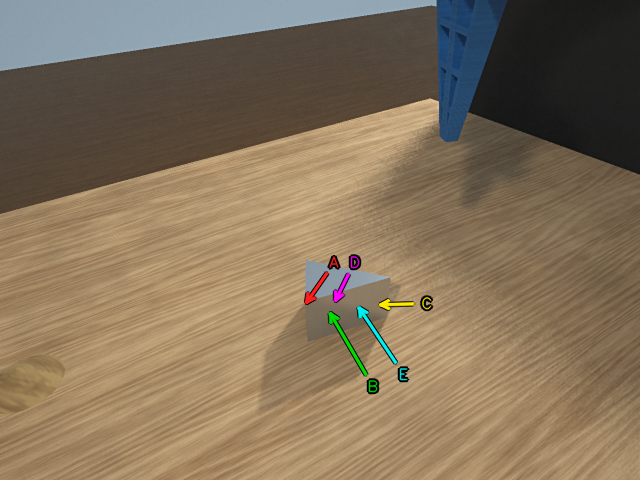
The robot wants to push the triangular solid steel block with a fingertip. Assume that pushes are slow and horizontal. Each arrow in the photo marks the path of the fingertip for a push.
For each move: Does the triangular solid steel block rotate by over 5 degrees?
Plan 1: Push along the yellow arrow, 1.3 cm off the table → No
